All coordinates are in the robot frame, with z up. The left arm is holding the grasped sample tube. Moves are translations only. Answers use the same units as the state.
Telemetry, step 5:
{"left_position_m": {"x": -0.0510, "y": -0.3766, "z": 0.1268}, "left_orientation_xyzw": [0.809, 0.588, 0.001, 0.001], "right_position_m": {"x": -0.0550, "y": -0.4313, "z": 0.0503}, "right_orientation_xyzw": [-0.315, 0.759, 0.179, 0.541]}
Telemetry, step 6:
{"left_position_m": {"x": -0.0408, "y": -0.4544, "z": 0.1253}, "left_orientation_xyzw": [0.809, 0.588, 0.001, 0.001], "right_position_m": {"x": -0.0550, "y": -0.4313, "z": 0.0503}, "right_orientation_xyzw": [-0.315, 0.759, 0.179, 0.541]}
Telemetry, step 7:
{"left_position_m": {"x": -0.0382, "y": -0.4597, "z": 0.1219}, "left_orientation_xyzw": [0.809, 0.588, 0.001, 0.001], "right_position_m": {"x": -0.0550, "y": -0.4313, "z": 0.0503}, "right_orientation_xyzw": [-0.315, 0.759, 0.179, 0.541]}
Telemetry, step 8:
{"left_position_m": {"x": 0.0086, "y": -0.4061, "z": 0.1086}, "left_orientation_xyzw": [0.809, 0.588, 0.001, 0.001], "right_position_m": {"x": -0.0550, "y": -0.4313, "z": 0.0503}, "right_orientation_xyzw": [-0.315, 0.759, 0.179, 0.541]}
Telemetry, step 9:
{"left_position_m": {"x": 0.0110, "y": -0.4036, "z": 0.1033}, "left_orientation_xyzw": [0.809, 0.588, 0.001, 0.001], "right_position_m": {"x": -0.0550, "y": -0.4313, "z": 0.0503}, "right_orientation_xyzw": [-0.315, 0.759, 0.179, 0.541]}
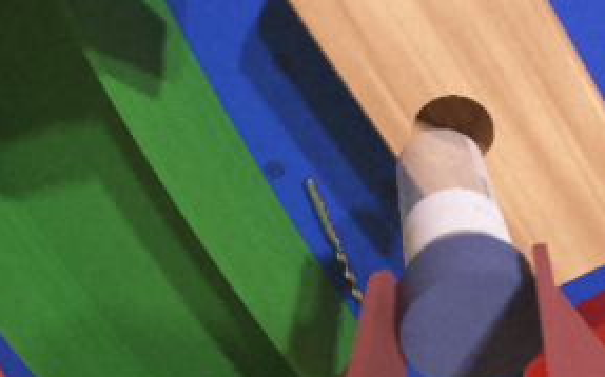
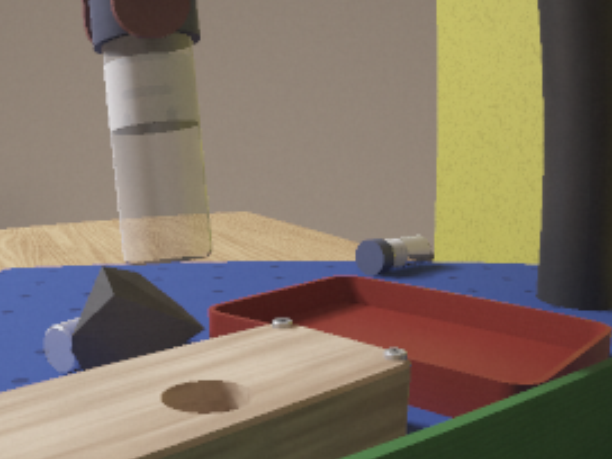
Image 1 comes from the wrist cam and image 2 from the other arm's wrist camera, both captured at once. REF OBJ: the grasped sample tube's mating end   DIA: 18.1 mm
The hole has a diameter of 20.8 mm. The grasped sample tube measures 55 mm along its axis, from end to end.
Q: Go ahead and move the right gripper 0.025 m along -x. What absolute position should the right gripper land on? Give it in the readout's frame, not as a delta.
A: {"x": -0.0800, "y": -0.4313, "z": 0.0503}
